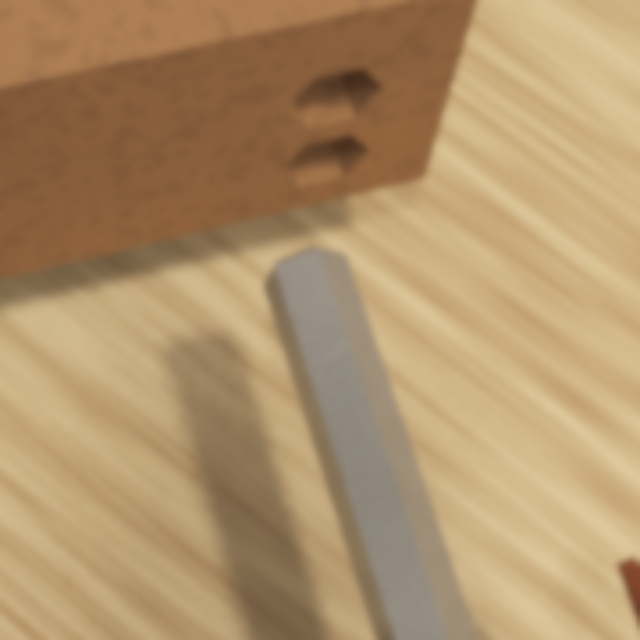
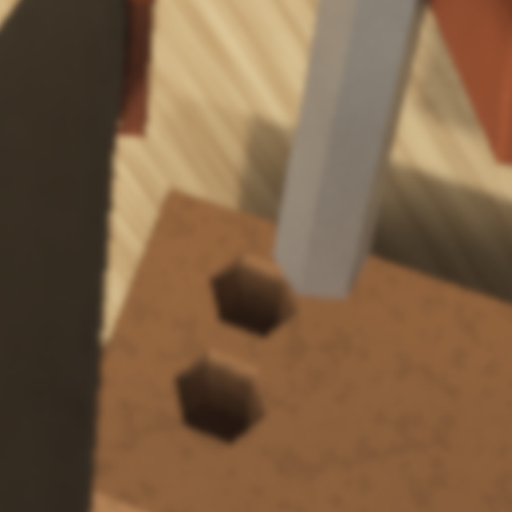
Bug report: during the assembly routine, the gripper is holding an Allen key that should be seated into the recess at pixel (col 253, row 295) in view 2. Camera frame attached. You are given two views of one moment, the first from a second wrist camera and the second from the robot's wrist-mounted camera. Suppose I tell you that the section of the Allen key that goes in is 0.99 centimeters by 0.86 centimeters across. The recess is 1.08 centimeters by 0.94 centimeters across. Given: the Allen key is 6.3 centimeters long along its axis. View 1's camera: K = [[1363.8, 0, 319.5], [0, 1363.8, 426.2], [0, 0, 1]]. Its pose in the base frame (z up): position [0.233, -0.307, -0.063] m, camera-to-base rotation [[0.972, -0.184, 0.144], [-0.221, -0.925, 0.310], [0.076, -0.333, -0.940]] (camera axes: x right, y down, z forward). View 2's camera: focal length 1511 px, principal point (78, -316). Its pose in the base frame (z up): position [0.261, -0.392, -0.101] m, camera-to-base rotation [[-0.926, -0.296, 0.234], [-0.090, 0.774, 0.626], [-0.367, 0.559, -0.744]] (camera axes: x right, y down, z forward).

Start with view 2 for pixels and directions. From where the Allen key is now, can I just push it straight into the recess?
No. Roll the Allen key 17° clockwise, as seen from its back end. Shift the Allen key 6.4 mm left and 1.9 mm farther from the camera. Then push it straight in.
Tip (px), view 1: (302, 265)
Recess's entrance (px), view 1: (325, 161)
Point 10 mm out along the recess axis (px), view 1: (351, 237)
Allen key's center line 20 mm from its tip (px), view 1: (357, 431)
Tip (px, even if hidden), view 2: (318, 262)
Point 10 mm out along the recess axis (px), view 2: (261, 245)
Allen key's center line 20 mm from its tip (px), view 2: (342, 150)
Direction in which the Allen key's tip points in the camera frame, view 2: [-0.02, 0.79, 0.61]
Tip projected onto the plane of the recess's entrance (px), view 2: (305, 324)
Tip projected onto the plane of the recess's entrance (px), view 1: (270, 168)
